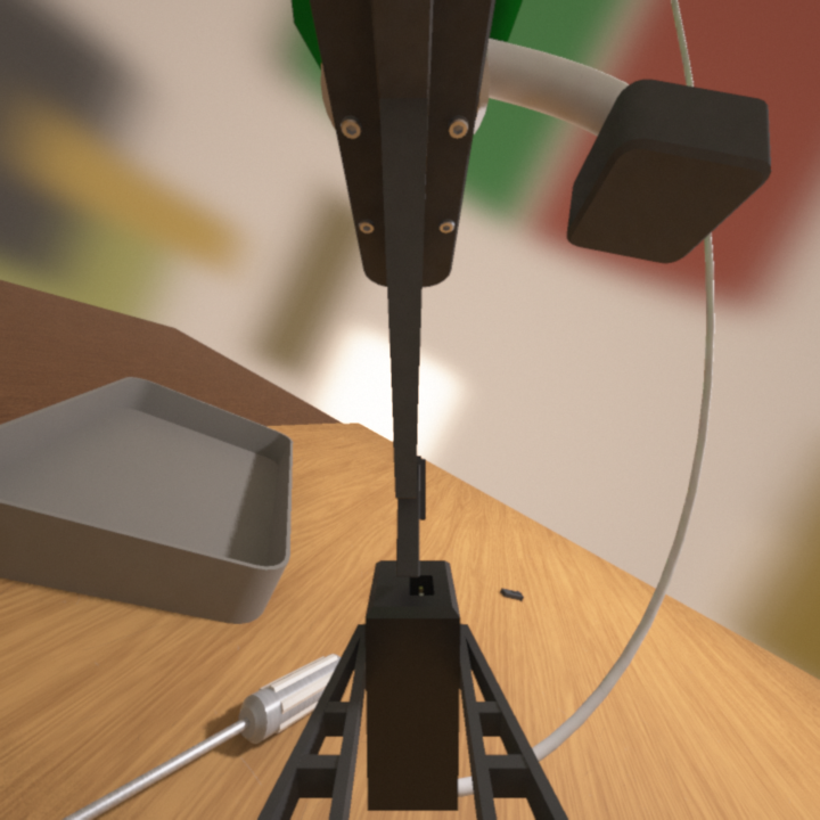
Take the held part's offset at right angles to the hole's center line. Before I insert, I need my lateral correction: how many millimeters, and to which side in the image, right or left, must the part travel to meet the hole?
3.0 mm, right

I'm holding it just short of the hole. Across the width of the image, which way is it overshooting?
To the left.

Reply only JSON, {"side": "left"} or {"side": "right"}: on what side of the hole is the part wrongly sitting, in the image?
{"side": "left"}

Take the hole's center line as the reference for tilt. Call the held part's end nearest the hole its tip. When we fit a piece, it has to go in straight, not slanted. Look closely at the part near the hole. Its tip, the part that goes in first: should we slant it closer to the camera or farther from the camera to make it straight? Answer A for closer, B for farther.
B

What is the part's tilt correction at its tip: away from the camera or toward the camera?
The tip needs 21° away from the camera.

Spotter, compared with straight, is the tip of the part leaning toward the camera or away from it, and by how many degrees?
Toward the camera, 21°

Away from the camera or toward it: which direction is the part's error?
Toward the camera.

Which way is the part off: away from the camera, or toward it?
toward

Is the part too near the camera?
Yes
